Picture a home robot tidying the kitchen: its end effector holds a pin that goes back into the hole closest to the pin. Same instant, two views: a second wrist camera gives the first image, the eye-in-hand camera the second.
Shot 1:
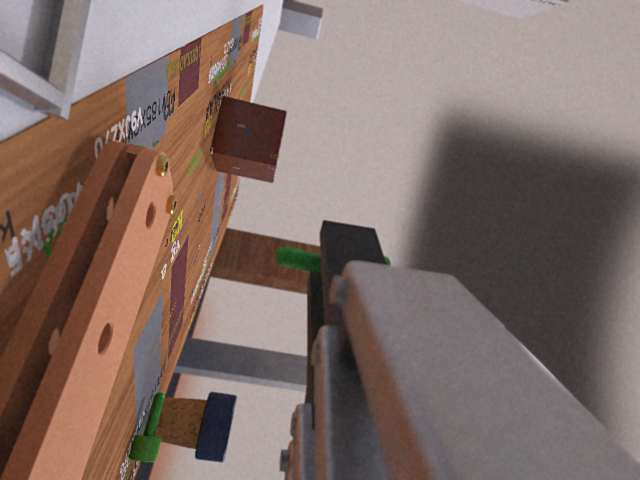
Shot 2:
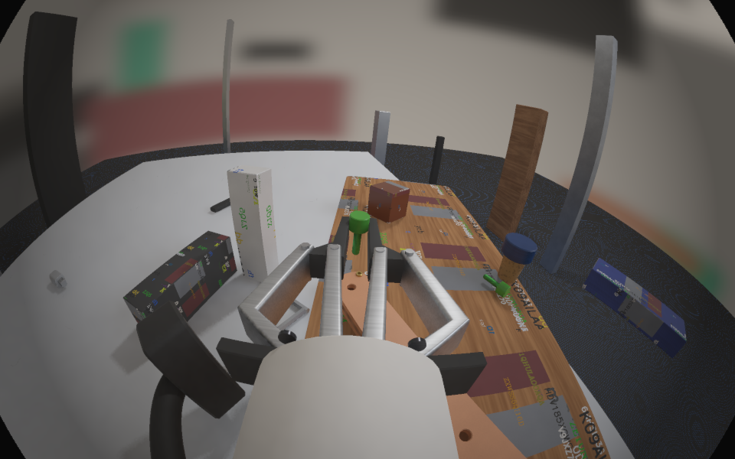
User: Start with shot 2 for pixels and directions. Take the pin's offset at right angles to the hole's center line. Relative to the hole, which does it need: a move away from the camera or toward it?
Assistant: away

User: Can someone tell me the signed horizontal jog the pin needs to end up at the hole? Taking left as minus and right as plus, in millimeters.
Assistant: -1.1 mm

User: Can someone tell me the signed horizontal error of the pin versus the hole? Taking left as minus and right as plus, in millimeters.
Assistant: +1.1 mm

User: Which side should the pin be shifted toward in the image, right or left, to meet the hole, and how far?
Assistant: Left, 1.1 mm

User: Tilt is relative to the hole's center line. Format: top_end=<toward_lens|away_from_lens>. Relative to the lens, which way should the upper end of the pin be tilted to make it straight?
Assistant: top_end=away_from_lens
